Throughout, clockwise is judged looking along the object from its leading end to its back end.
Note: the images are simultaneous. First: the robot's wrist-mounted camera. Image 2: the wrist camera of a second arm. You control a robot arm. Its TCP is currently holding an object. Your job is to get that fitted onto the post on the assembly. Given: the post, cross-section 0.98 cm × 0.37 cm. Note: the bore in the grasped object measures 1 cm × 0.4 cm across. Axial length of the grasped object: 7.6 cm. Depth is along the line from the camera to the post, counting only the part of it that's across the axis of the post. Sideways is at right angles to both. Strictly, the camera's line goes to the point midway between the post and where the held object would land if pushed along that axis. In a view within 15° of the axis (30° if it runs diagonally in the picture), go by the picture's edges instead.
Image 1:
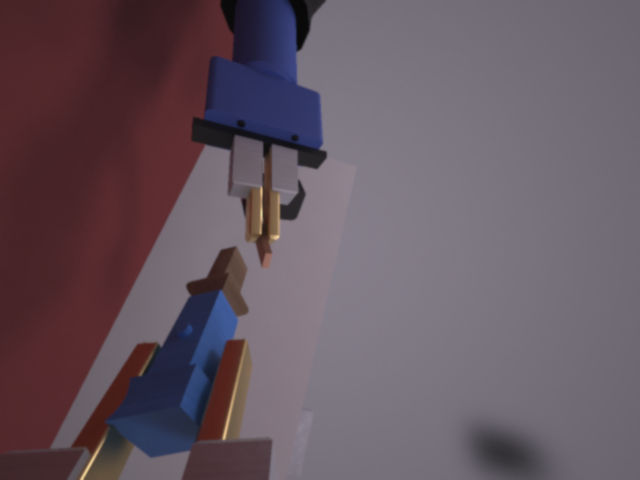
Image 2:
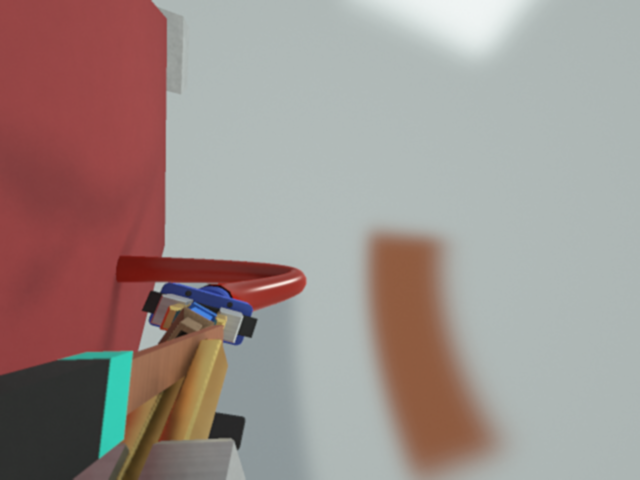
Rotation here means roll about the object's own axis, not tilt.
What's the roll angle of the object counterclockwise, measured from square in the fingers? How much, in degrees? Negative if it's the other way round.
-14
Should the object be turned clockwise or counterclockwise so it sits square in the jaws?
counterclockwise
